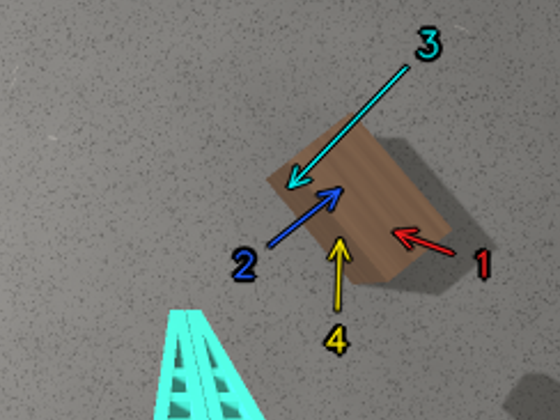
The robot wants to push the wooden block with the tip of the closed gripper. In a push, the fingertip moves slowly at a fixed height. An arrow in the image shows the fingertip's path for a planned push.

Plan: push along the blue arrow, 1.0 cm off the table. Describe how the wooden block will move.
It slides, and turns clockwise by about 20° (seen from above).
